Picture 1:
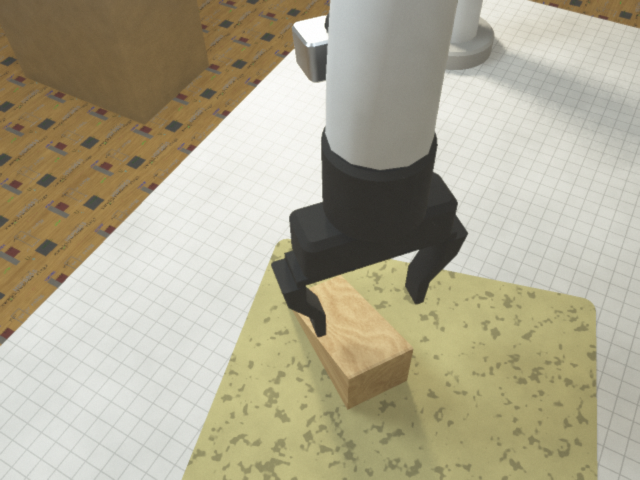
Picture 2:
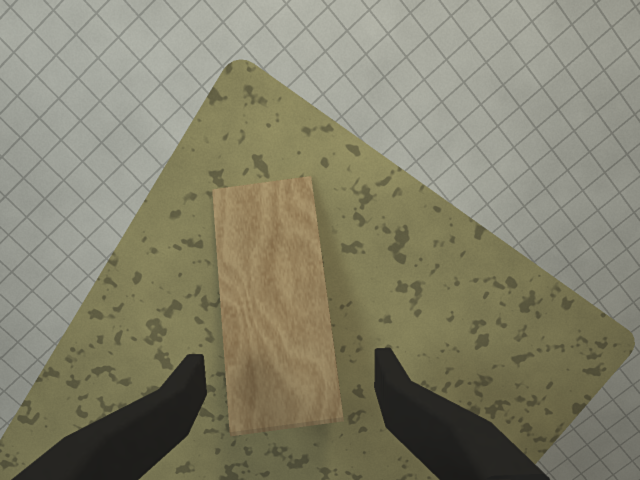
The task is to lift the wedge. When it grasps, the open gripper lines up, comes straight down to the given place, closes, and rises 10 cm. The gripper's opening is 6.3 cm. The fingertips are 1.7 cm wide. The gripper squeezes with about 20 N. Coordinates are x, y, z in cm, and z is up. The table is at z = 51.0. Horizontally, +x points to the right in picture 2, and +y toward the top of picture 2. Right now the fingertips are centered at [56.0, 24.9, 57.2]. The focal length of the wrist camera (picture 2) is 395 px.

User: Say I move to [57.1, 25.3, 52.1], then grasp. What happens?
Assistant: A finger hits the wedge on the way in.
